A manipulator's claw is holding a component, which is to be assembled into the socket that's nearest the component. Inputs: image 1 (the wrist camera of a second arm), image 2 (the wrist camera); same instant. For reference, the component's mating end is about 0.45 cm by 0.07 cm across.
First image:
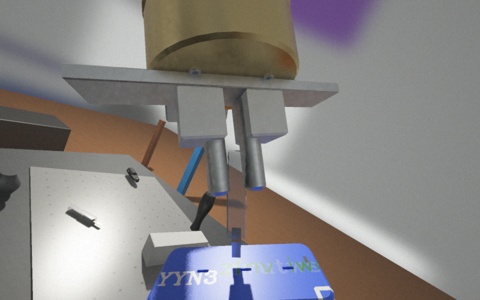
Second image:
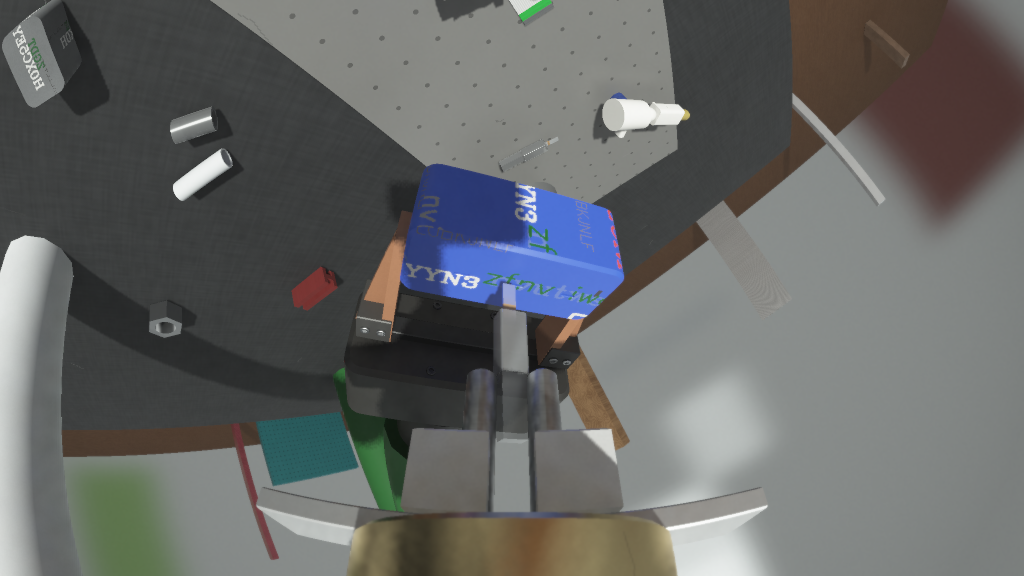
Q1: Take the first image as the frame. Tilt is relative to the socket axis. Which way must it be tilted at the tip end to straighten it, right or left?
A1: right
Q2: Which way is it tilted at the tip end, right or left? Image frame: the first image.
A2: left
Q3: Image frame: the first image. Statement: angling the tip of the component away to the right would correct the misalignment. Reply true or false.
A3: true
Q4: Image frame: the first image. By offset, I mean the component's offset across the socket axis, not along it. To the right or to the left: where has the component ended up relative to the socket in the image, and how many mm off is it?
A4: To the left, 5 mm
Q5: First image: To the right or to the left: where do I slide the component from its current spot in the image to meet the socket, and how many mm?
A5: To the right, 5 mm
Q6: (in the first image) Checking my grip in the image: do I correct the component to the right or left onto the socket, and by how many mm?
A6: Right, 5 mm
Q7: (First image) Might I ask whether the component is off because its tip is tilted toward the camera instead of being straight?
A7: Yes
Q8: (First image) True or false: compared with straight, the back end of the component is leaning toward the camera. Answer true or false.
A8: false
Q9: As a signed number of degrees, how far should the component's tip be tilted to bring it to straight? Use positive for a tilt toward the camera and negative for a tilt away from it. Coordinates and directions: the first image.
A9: -2°
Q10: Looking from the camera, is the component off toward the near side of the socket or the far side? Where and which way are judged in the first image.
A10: Far side
